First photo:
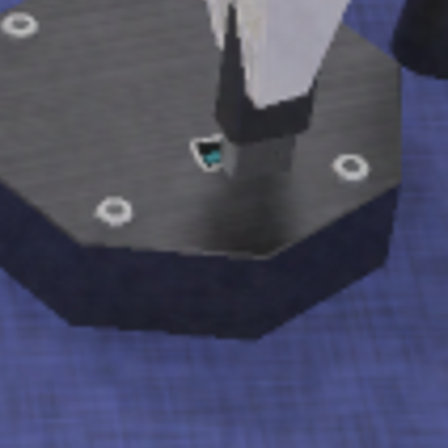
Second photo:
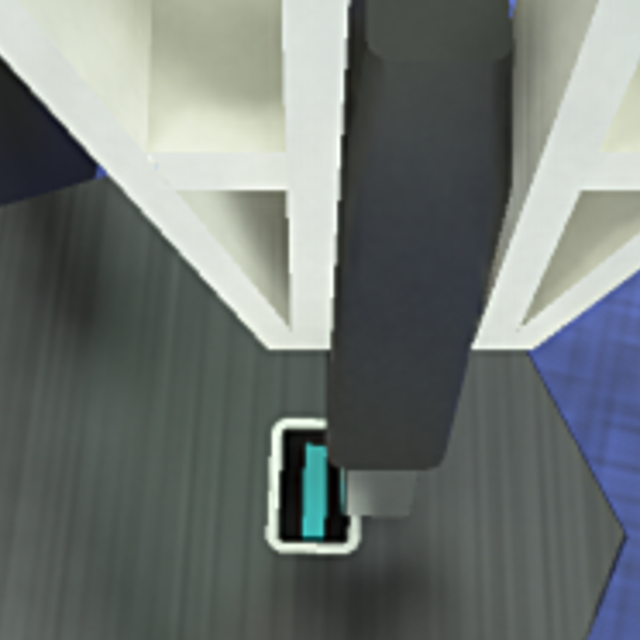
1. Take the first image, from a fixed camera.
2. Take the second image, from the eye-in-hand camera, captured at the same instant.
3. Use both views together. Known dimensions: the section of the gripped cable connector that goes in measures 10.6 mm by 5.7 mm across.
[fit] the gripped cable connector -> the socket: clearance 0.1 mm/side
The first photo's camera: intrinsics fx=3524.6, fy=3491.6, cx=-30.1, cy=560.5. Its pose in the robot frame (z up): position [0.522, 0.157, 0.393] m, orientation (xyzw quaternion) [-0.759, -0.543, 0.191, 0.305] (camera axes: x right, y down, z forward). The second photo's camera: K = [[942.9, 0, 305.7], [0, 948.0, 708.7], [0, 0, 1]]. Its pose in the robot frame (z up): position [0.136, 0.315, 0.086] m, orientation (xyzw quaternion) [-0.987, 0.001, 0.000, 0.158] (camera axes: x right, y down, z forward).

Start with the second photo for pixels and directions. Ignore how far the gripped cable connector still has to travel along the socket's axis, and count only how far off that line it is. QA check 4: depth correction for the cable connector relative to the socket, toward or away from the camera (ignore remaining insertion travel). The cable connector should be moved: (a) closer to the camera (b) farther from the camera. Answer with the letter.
a

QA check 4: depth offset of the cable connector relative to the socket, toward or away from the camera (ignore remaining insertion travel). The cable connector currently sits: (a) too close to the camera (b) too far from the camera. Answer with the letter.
b
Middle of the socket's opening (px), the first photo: (231, 150)
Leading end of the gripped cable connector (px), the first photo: (255, 165)
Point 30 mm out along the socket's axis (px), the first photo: (250, 4)
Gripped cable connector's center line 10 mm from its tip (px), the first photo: (262, 118)
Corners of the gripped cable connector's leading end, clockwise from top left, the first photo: (218, 161), (278, 148), (292, 170), (231, 183)
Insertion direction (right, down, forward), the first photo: [-0.04, 0.67, 0.74]
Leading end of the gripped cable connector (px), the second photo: (374, 460)
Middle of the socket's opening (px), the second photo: (314, 484)
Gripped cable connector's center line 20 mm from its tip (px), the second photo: (397, 279)
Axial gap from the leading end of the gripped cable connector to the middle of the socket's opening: 0.2 mm
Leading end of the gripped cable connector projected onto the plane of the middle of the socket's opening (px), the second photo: (374, 462)
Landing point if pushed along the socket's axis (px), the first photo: (255, 166)
